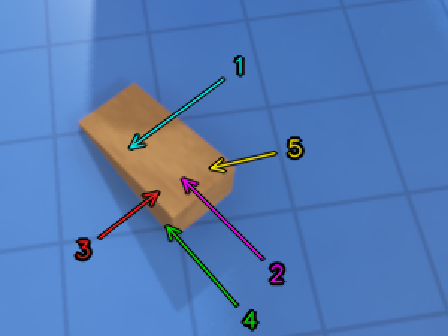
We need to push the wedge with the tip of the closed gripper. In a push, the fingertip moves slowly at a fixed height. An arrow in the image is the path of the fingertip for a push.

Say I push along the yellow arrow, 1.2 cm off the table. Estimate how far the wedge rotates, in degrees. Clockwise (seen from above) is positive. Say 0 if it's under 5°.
11
